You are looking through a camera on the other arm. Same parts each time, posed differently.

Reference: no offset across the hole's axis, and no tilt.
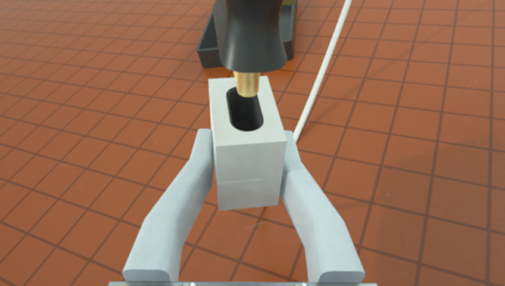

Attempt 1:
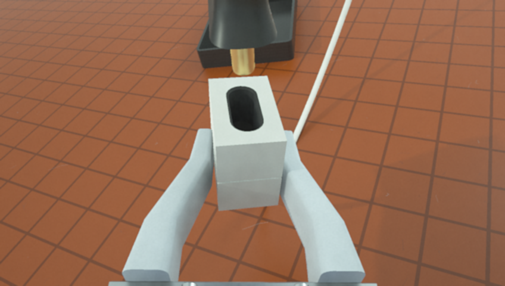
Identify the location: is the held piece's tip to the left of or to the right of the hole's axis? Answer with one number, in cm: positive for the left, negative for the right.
0.1
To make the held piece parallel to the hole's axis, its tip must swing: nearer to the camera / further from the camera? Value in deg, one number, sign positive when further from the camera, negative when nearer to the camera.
-2
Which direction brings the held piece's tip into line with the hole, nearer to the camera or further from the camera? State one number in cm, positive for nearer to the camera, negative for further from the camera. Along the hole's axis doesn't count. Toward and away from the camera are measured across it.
0.5
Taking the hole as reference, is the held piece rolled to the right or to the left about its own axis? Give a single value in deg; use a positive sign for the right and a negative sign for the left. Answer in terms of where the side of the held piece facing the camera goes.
-2
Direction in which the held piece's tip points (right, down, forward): [0.03, 0.69, 0.72]
